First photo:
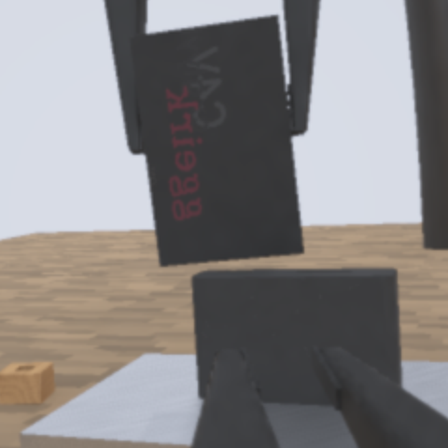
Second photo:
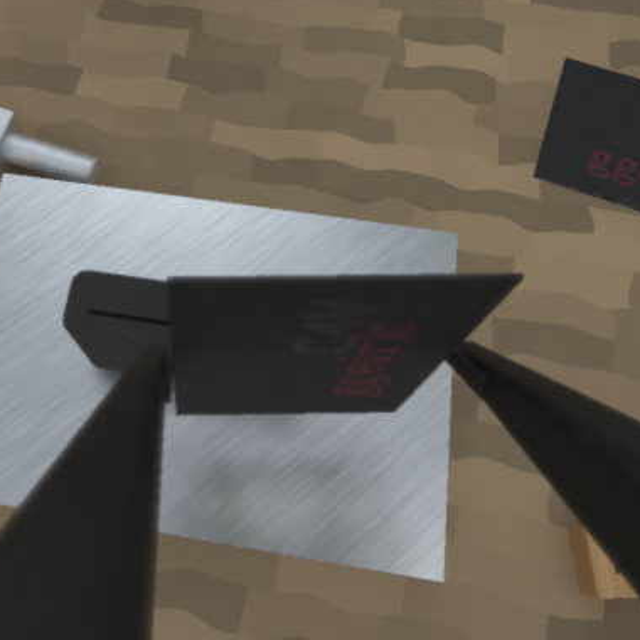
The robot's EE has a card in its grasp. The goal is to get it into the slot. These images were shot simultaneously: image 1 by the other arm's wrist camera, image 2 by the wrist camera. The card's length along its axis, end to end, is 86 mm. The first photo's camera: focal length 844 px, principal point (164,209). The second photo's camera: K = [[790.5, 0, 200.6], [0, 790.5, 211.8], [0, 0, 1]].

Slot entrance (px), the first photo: (294,271)
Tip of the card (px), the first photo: (231,260)
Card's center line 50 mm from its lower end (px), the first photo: (214,125)
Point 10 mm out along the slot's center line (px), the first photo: (292,241)
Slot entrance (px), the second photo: (188,326)
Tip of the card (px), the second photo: (285,412)
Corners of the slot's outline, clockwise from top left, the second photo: (92,309), (288,338), (288,343), (91,314)
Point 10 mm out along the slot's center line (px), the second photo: (186,315)
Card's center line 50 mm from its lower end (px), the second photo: (313,350)
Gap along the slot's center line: 1.6 mm
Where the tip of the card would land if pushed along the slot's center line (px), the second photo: (285,413)
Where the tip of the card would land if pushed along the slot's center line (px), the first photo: (231,264)
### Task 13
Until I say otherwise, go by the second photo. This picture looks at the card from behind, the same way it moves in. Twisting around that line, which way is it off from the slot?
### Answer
Counterclockwise.
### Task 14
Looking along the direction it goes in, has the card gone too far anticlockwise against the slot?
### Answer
Yes
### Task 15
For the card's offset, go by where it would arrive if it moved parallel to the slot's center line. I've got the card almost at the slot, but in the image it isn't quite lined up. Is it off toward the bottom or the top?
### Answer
bottom
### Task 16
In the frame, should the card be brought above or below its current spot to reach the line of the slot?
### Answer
Above
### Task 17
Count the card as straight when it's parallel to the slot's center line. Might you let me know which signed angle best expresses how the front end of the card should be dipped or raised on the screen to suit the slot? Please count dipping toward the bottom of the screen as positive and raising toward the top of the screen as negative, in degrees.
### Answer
-4°
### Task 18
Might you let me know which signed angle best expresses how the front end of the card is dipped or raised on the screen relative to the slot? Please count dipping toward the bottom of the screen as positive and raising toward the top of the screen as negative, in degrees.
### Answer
+4°
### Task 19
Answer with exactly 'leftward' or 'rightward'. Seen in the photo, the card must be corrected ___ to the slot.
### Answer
leftward
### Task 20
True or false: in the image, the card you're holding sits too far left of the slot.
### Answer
False
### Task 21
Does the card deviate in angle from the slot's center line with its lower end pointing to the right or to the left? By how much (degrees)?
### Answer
Left, 3°
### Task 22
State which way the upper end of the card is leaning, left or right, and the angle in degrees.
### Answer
Right, 3 degrees
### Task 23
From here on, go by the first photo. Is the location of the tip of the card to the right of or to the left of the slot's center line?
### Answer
Left
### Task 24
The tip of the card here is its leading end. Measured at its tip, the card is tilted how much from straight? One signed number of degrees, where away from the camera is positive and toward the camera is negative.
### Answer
+4°
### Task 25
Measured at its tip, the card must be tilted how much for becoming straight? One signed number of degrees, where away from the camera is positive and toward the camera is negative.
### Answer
-4°
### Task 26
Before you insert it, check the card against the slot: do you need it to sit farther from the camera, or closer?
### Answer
Closer
